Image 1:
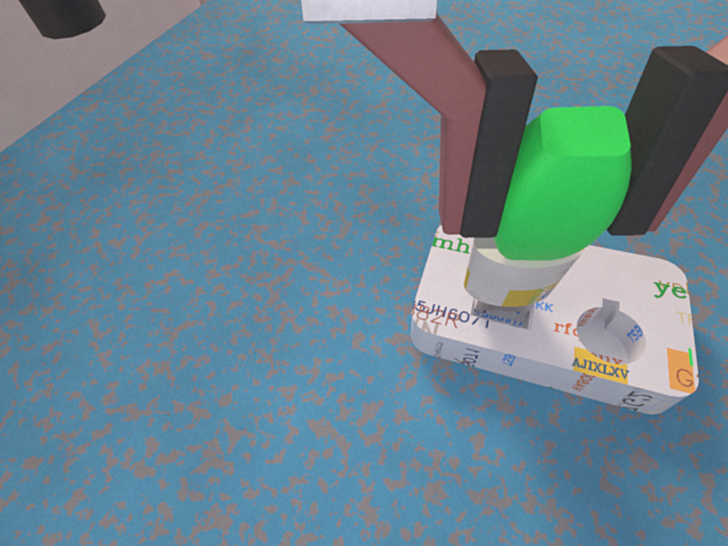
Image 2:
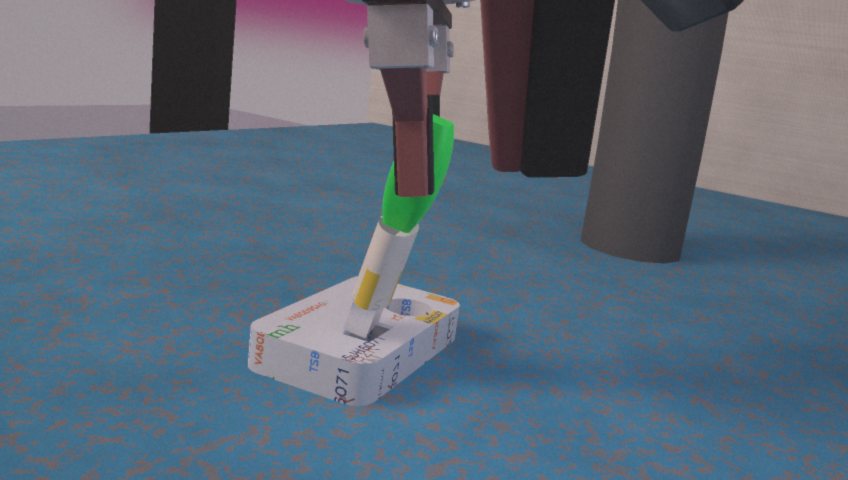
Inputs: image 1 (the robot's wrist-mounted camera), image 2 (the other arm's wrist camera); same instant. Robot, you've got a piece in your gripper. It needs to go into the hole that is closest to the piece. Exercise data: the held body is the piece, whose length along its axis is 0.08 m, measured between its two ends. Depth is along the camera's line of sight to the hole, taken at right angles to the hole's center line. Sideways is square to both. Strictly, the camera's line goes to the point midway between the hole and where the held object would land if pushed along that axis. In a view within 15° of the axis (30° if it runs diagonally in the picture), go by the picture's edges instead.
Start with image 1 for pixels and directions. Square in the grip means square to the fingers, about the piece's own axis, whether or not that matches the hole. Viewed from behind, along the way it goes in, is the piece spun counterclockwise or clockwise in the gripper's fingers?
clockwise
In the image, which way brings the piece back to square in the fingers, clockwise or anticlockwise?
anticlockwise
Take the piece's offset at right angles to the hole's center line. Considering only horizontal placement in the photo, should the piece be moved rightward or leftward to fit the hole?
It should be moved rightward.
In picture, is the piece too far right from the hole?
No
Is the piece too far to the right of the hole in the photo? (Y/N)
N
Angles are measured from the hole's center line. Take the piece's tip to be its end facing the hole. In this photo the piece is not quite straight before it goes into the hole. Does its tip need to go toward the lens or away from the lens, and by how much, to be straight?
Toward the lens, 14°
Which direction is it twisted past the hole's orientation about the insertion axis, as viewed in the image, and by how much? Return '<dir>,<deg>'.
counterclockwise,13
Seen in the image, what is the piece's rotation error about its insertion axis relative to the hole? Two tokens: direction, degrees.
anticlockwise 13
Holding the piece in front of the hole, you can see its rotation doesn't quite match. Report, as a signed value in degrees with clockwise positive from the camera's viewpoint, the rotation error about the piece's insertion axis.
-13 degrees
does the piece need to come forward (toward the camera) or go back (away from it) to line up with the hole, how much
forward, 2 mm
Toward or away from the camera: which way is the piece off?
Away from the camera
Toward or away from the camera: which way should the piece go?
Toward the camera
